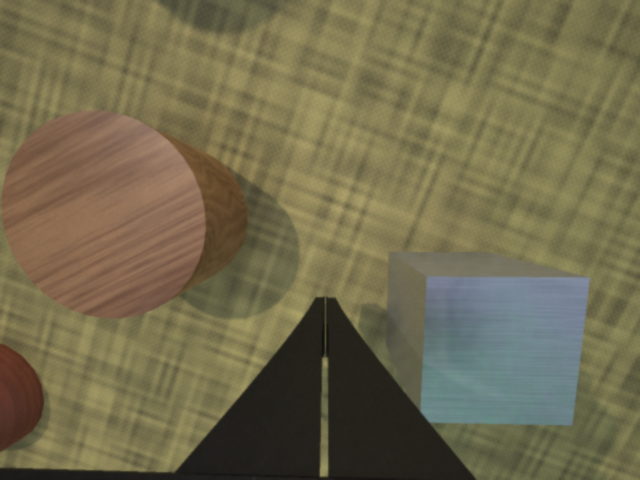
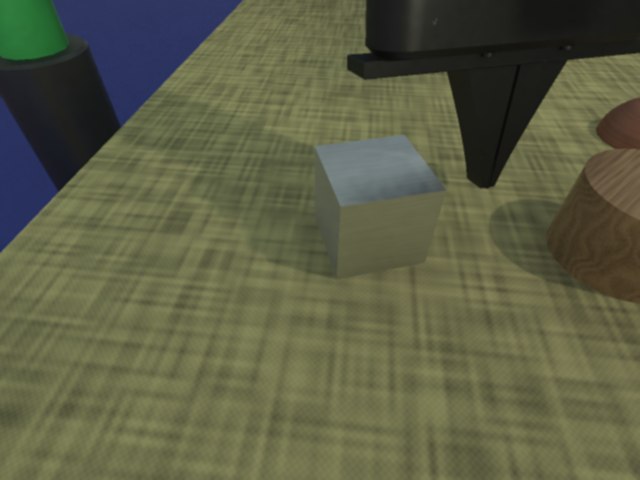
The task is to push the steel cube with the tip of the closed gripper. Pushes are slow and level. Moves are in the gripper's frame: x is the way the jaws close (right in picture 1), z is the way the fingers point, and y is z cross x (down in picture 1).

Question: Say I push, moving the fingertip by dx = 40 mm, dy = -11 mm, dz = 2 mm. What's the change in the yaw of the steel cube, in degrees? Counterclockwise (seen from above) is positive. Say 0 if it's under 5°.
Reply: -15
